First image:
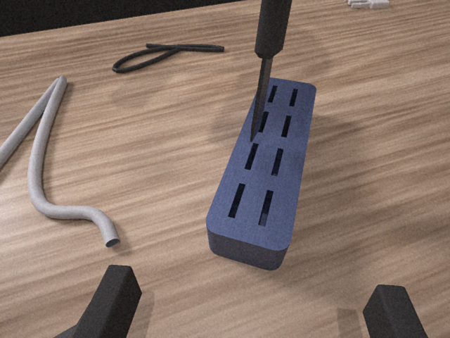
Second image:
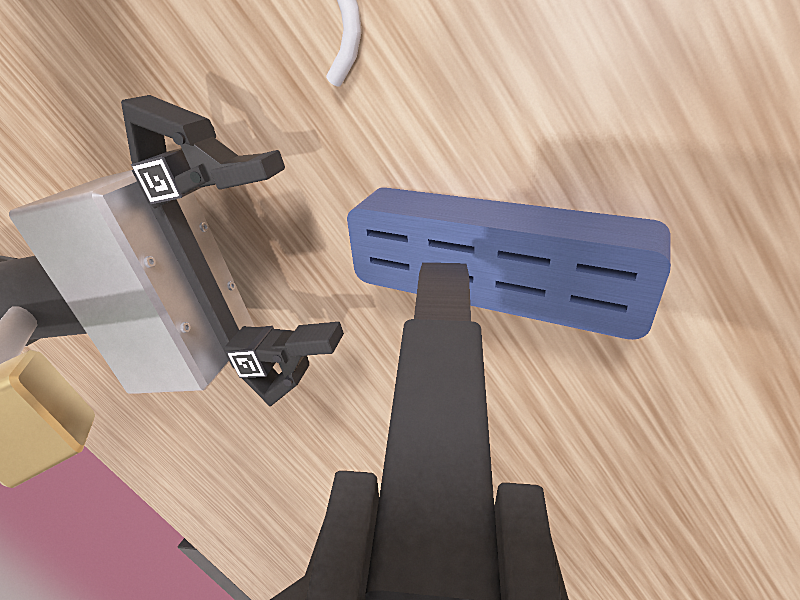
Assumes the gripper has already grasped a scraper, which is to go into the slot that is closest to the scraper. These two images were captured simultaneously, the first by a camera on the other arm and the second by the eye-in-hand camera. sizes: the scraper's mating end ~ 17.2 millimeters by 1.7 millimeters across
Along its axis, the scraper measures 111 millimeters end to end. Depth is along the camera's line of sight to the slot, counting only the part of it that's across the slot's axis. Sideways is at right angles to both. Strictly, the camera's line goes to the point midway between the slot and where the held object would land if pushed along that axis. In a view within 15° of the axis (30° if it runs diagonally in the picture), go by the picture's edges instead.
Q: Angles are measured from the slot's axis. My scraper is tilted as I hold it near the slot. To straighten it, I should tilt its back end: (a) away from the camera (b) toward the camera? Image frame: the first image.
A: b
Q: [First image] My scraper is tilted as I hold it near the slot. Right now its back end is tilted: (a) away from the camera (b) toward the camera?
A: a
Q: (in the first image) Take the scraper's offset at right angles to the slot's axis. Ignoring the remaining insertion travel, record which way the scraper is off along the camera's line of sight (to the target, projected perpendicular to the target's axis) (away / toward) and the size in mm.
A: Away, 2.0 mm
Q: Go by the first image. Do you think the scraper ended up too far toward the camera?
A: No
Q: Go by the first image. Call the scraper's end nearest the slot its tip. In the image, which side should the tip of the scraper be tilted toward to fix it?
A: Right
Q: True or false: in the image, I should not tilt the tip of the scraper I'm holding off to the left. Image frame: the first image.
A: True
